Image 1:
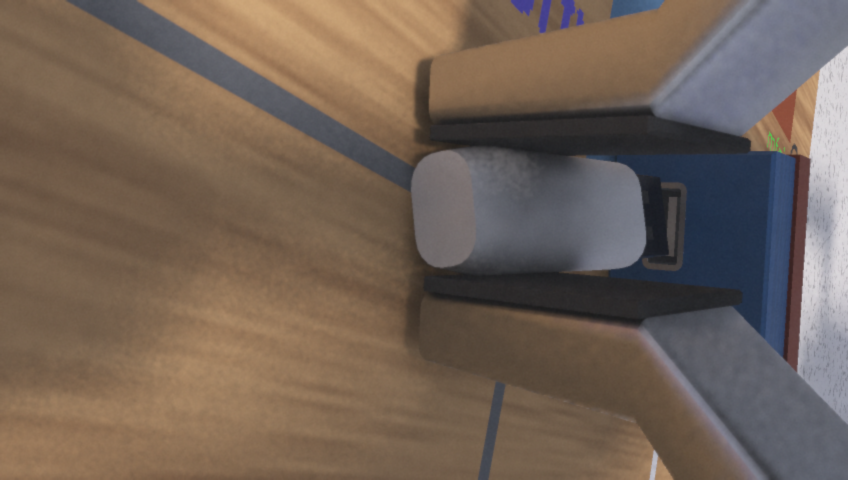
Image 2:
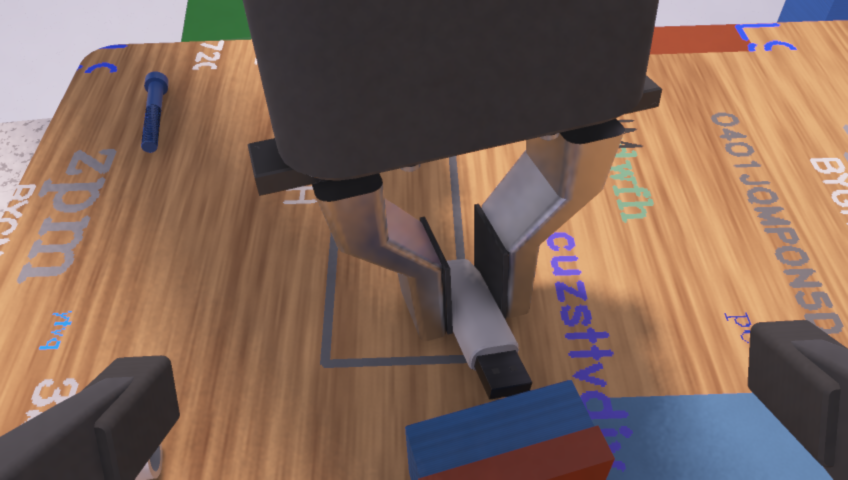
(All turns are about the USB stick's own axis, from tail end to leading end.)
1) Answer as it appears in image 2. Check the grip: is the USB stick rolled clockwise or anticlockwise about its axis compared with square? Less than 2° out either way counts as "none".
clockwise
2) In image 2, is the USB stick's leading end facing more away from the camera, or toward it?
toward
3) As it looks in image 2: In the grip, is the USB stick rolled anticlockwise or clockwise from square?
clockwise
